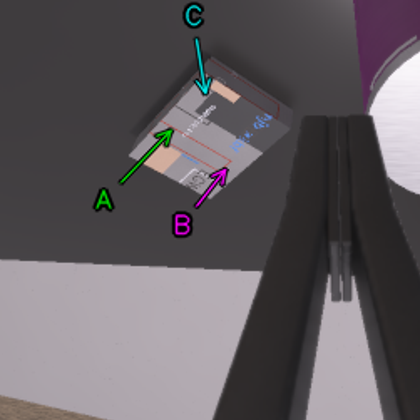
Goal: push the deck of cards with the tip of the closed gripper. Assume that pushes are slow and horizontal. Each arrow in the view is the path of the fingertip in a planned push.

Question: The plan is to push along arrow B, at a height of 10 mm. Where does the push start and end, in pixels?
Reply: From [196, 206] to [225, 169]

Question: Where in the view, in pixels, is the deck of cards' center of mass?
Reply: [210, 132]

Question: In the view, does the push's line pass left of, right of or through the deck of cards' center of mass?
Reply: Right of it

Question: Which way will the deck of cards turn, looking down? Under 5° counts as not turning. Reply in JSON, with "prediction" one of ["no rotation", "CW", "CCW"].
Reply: {"prediction": "CCW"}
